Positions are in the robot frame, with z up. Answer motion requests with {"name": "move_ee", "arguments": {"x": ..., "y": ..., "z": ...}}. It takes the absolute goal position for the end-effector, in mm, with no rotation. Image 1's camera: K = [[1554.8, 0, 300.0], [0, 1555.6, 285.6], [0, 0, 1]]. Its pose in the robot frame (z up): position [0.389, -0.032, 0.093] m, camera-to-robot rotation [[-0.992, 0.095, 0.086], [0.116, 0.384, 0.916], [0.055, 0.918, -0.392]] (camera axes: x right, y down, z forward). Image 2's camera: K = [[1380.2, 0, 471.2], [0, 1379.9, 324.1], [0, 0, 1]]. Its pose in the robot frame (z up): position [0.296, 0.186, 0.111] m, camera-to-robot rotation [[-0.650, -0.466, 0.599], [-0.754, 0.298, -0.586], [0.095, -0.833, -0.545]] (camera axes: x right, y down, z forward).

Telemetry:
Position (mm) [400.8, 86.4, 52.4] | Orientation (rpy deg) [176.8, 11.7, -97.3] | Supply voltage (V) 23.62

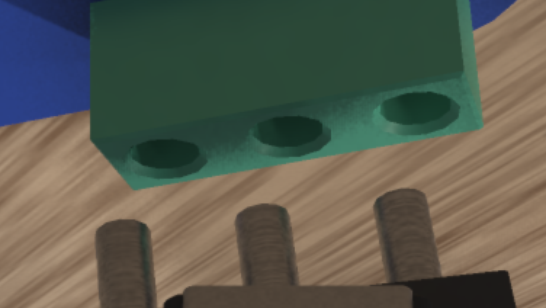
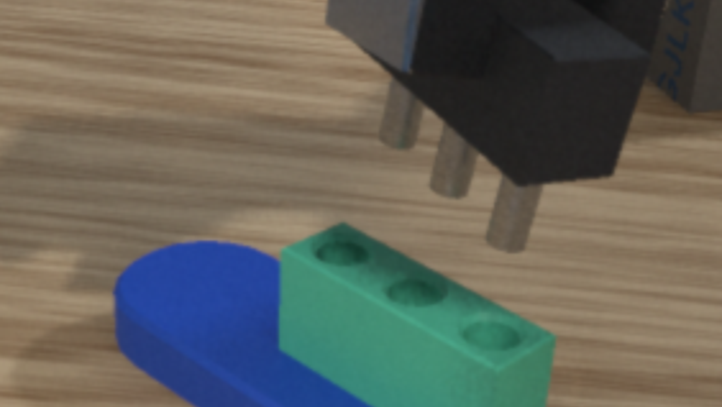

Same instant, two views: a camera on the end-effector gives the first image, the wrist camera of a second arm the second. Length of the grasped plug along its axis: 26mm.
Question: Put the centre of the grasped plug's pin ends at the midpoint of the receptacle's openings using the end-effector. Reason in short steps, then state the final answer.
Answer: Now at [400.8, 86.4, 52.4]
Move by [-2.1, 5.8, -10.8]
x: 400.8 - 2.1 = 398.7
y: 86.4 + 5.8 = 92.2
z: 52.4 - 10.8 = 41.6
Final answer: {"name": "move_ee", "arguments": {"x": 398.7, "y": 92.2, "z": 41.6}}
